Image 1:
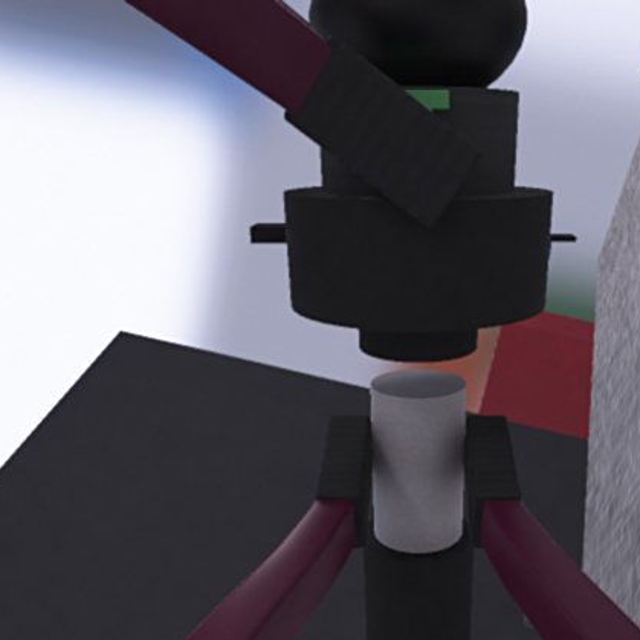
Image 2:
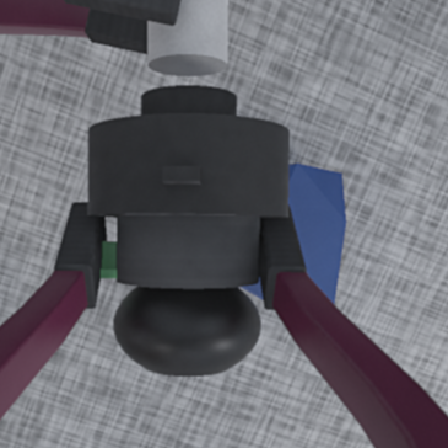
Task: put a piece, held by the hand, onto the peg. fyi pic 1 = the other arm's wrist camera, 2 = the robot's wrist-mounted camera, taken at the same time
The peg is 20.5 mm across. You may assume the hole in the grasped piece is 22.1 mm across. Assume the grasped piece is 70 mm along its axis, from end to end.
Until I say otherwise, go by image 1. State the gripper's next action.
It's lined up and straight, so slide it straight on.
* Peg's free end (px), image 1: (418, 382)
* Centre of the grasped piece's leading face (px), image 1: (418, 346)
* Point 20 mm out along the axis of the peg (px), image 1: (418, 288)
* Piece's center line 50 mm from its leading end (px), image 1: (418, 79)
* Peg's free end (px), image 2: (187, 66)
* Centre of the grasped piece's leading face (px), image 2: (188, 96)
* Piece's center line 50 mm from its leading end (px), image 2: (187, 290)
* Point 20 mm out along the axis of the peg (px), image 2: (186, 144)
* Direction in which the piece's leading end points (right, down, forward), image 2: [0.01, -1.00, -0.03]
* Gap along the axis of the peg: 7.8 mm
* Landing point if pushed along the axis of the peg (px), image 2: (189, 66)
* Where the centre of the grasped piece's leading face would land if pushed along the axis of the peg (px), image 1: (418, 382)

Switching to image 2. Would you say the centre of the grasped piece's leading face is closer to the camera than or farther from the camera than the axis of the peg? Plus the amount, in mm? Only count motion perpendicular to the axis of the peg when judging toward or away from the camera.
0.0 mm
